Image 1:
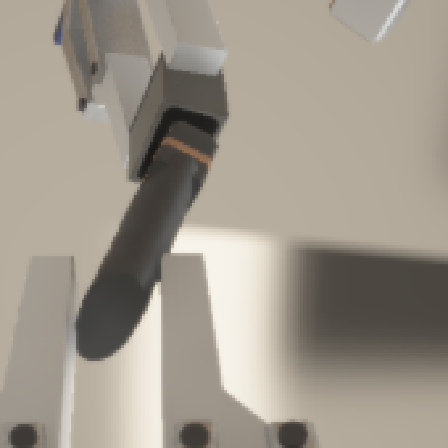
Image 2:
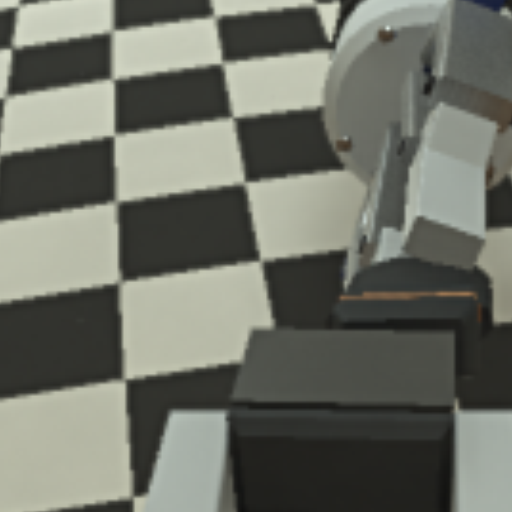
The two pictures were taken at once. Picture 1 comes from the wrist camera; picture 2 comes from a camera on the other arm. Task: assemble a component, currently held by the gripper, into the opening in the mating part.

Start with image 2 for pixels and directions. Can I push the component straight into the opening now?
Not yet. Swing the component's tail end 3.3 degrees to the left and 17.0 degrees toward the viewer, pivoting on its tip. Roll it 3.3 degrees anticlockwise, as seen from its tail end. Shift the component 6.8 mm to the left and 0.9 mm toward the viewer. Then guide it straight in.
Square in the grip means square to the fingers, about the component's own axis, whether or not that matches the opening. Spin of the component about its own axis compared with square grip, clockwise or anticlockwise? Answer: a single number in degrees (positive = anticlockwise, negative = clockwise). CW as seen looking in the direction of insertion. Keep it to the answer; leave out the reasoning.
-24.5
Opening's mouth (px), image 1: x=176, y=150
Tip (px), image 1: x=181, y=158
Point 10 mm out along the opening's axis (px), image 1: x=178, y=176
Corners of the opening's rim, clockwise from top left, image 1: x=167, y=104, x=222, y=119, x=185, y=192, x=134, y=179
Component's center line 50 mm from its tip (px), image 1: x=118, y=295
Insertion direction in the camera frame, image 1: [0.01, -0.76, 0.65]
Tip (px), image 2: x=402, y=349
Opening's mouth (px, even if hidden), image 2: x=353, y=379
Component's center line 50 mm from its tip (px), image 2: x=419, y=287
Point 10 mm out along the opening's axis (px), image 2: x=358, y=343
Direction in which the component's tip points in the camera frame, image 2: [-0.06, 0.31, -0.95]
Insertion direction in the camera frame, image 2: [-0.03, 0.58, -0.82]
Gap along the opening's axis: 11.3 mm
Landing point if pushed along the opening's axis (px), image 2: x=399, y=389
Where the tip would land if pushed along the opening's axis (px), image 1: x=180, y=128
